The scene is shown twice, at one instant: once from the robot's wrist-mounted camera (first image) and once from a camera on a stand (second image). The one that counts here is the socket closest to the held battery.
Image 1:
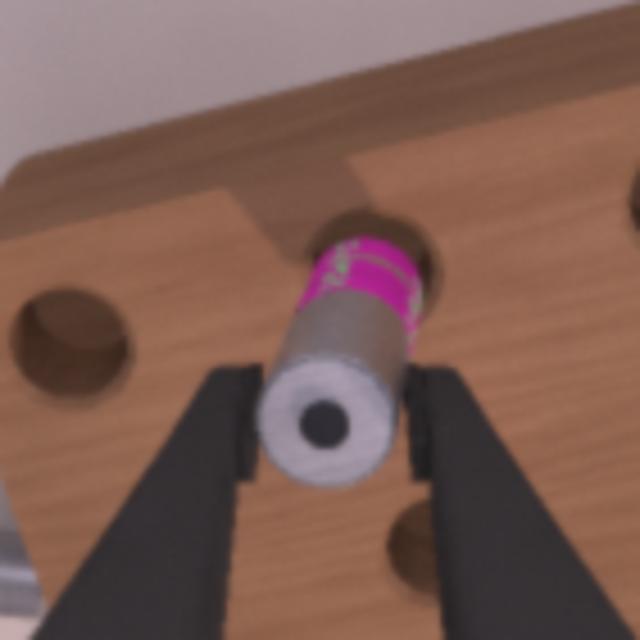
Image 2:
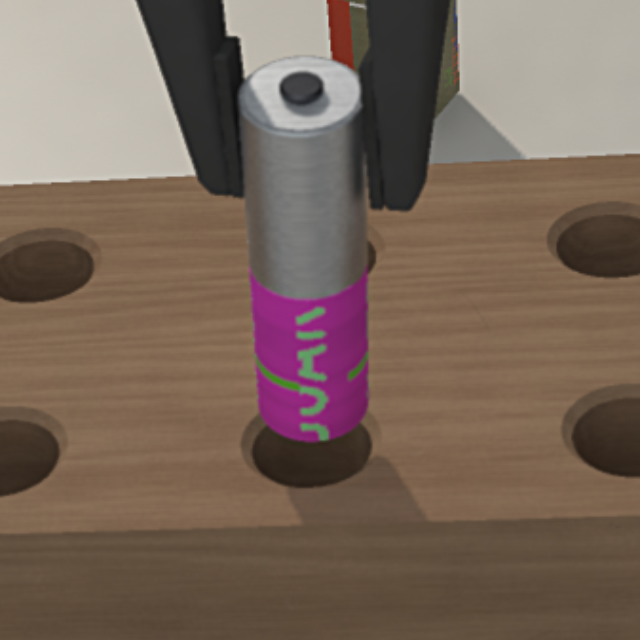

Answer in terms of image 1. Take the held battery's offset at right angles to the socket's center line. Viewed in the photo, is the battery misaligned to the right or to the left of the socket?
Left
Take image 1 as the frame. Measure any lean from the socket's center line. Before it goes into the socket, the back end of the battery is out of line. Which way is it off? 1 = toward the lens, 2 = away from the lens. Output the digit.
1
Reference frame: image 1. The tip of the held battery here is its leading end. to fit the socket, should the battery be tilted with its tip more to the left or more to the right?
left
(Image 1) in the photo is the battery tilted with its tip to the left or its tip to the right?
right
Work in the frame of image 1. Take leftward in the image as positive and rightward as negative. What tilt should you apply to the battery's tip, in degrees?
4°
